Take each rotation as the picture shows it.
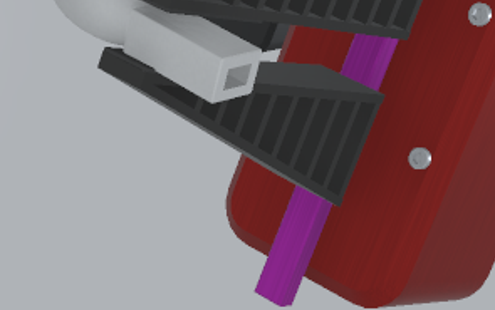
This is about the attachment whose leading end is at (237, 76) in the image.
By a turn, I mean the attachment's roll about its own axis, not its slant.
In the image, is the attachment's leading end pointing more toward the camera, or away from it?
toward

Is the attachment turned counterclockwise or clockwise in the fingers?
counterclockwise

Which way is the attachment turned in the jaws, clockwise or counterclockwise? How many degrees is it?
13.6° counterclockwise
